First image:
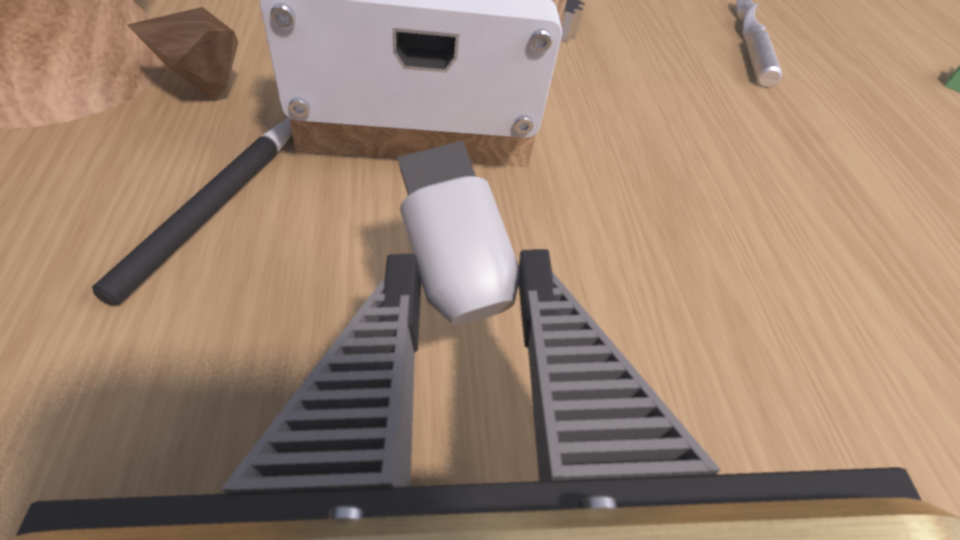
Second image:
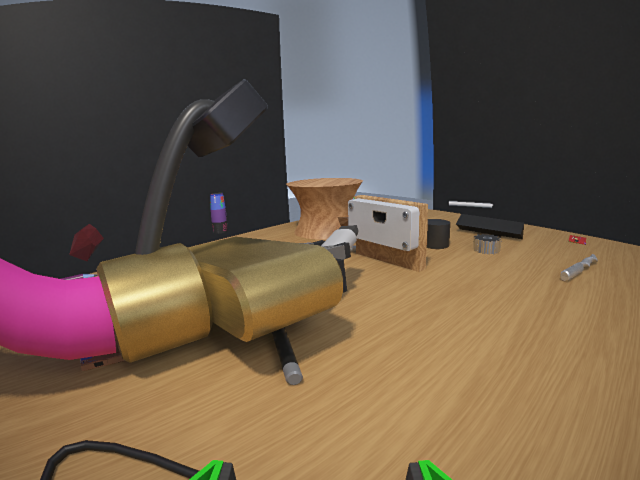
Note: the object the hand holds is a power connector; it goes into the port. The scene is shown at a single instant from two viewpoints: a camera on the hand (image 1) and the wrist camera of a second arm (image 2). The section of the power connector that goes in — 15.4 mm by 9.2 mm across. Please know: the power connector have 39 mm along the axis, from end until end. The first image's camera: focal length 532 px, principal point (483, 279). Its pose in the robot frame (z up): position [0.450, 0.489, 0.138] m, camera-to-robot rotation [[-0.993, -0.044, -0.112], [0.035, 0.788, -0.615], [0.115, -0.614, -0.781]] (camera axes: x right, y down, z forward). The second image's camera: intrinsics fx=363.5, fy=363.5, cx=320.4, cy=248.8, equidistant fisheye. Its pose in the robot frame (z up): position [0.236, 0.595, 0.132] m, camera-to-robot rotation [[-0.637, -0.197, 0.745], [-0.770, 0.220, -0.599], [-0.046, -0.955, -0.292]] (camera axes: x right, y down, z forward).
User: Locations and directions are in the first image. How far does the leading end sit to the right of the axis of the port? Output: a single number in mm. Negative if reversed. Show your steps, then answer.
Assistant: Leading end at (431, 159), port at (425, 51)
Gap along the axis ≈ 39.7 mm
Pushed straight in, it lands at (435, 67)
Its miss has a component of 10.3 px to the right
Scale that way ≈ 3.65 px/mm
Offset = 10.3 / 3.65 = 2.8 mm
So: +2.8
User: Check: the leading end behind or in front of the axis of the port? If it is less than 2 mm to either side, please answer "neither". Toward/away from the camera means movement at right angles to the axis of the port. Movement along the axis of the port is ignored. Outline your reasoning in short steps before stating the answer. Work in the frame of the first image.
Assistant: The first image: leading end at (431, 159), port at (425, 51)
The second image: leading end at (350, 230), port at (379, 217)
Let g be the gap along the axis, d the offset away from the first image's camera, and s the offset to the right in the first image
s ≈ 2.8 mm
In the first image it looks 23.0 mm out along the axis: 0.48 g + 0.87 d - 0.02 s = 23.0
In the second image it looks 26.1 mm out along the axis: 0.68 g + 0.23 d - 0.69 s = 26.1
Solving: g = 39.7 mm, d = 4.6 mm
So: Behind
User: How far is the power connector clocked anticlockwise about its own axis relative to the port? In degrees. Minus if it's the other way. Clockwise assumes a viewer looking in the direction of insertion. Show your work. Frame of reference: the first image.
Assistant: Across its leading end, its midline runs from (399, 167) to (462, 151)
Matched to the port, that would run from (399, 165) to (462, 153)
So it's rolled about 7° anticlockwise
So: +7
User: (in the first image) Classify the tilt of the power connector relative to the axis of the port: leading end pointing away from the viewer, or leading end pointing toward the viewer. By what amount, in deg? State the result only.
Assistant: 17° toward
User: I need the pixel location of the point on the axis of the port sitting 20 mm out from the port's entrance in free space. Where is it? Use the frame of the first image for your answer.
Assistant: (422, 93)
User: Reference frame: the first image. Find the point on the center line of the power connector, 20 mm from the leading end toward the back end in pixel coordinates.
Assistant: (456, 234)
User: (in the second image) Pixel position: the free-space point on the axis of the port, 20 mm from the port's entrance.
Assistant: (364, 220)
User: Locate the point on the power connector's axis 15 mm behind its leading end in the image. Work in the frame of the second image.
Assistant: (342, 239)
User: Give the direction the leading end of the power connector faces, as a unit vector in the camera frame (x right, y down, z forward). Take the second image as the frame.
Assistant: [0.49, -0.53, 0.70]
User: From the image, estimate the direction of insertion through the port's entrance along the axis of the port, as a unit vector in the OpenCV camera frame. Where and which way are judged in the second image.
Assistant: [0.77, -0.22, 0.60]
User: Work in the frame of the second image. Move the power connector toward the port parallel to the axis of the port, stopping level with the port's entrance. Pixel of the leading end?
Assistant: (381, 222)
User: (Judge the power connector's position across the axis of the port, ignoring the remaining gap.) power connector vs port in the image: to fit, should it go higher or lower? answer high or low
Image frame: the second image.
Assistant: high
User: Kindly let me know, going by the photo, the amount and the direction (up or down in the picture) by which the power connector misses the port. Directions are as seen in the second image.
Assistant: Down, 5.0 mm
